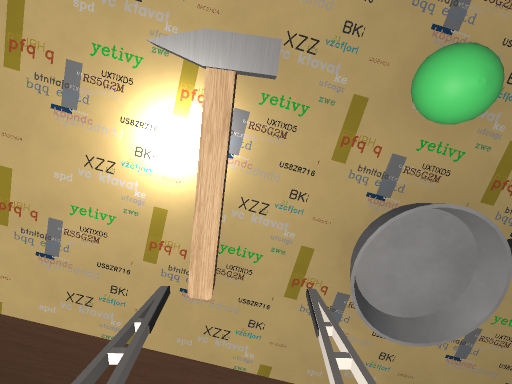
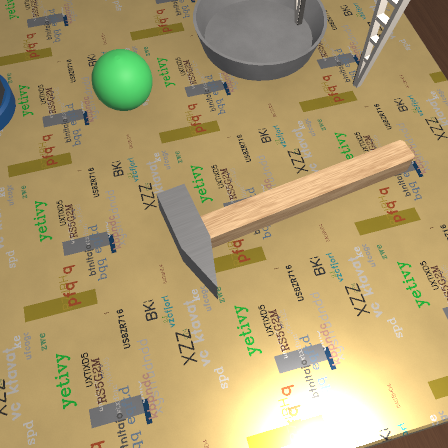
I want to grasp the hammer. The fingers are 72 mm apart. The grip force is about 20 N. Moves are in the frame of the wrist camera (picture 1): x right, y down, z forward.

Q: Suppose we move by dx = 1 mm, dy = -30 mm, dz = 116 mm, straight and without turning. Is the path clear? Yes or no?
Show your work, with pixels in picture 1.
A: Path of the gripper's tip: (238, 290) to (247, 215)
Height above the table: 150 mm to 30 mm
Nothing is in the way.
Answer: Yes

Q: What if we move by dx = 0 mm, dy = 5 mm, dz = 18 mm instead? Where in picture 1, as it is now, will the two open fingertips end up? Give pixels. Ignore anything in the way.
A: (178, 288) and (301, 291)

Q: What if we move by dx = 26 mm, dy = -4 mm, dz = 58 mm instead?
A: (228, 258) and (328, 260)

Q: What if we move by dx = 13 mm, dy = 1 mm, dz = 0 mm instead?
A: (194, 290) and (330, 293)

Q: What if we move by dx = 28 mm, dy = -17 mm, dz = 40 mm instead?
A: (229, 243) and (338, 245)

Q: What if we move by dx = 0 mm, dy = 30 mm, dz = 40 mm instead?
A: (187, 315) and (296, 317)

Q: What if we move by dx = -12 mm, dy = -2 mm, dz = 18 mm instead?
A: (159, 276) and (281, 278)

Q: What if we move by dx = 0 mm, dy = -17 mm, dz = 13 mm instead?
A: (176, 252) and (302, 254)

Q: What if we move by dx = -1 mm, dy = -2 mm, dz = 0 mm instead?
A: (169, 285) and (305, 288)
